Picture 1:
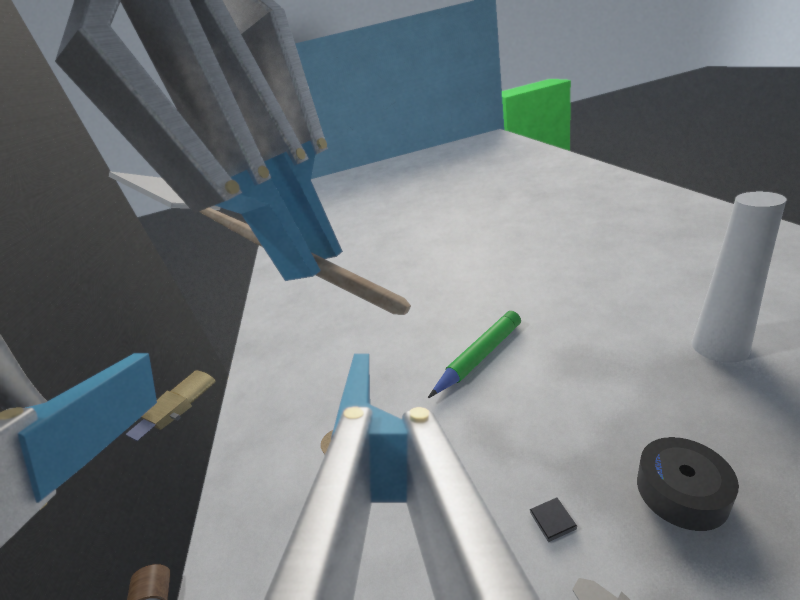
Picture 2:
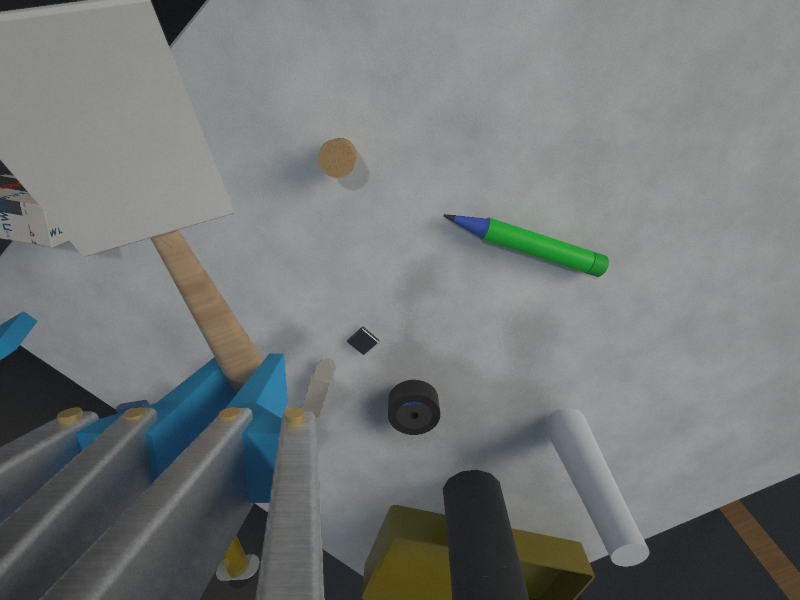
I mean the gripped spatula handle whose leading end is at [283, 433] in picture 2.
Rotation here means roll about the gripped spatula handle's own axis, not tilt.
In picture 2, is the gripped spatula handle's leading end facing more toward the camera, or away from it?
Away

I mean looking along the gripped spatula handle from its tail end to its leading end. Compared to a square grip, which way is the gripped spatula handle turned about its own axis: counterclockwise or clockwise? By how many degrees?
Counterclockwise, 27 degrees
